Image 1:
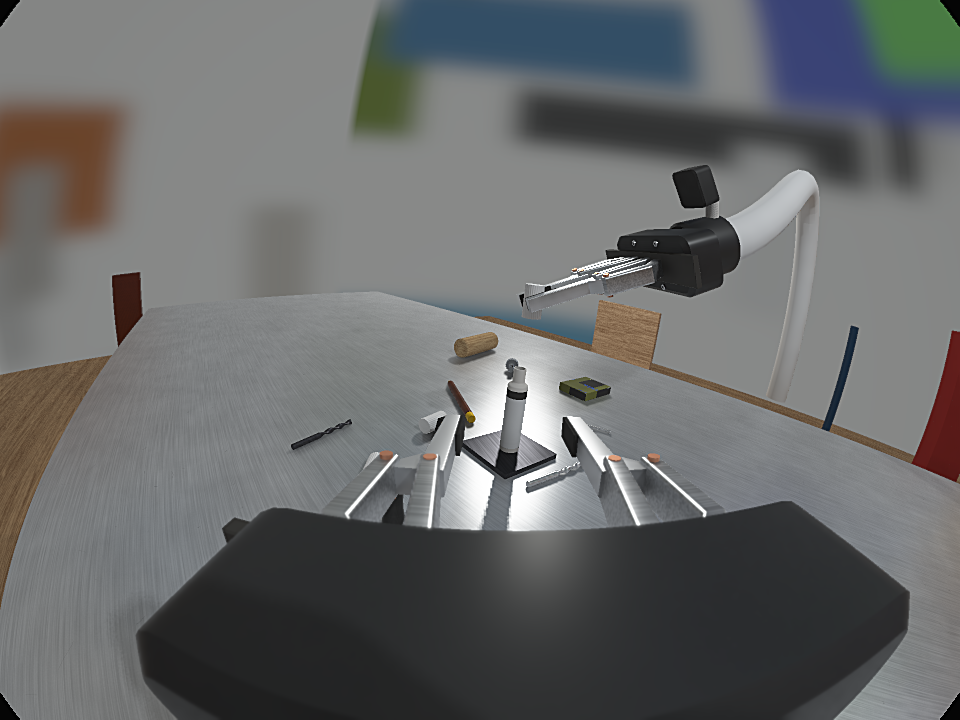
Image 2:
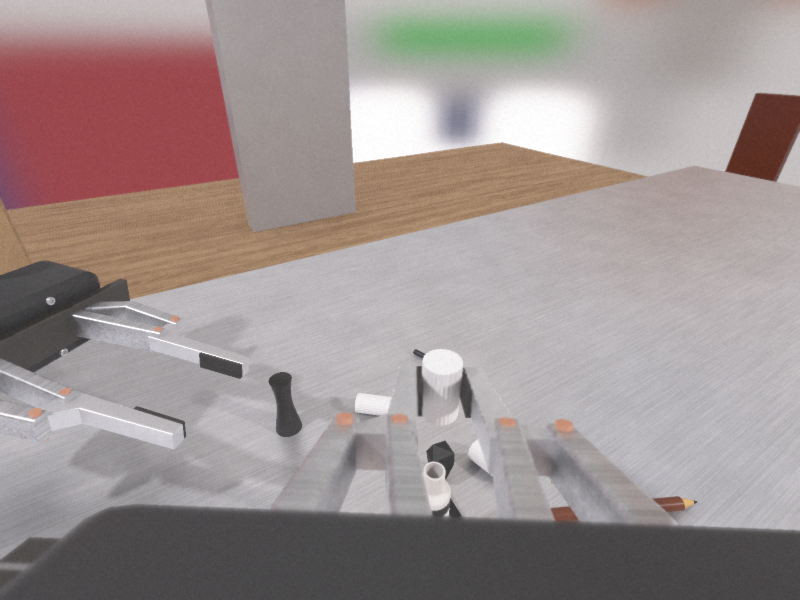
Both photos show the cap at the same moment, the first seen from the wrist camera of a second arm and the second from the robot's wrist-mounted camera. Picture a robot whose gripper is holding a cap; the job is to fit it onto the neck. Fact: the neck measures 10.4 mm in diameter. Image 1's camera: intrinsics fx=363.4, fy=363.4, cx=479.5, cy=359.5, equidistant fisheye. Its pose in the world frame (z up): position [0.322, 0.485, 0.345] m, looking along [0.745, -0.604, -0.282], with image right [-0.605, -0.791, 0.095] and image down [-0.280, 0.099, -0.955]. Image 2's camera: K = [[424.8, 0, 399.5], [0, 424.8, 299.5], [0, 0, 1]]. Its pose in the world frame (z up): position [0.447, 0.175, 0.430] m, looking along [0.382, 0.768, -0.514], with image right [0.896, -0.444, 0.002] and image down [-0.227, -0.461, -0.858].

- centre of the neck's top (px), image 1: [520, 368]
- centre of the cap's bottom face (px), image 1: [531, 317]
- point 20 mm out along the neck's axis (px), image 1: [523, 344]
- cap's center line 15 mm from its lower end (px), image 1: [533, 298]
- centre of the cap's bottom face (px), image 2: [439, 411]
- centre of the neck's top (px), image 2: [434, 470]
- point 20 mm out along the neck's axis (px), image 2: [436, 441]
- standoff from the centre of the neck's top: 4.19 cm
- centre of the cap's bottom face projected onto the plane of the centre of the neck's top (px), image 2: [434, 477]
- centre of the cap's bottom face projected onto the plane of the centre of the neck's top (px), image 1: [524, 368]

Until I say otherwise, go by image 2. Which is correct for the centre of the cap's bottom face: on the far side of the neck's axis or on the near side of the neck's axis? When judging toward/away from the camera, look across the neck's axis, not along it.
near side

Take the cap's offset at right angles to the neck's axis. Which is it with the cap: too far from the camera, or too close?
Too close to the camera, 3.5 mm.

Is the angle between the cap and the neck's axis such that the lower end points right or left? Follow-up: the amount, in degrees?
0°

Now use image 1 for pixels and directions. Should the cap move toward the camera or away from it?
toward

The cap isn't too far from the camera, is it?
Yes, it is.
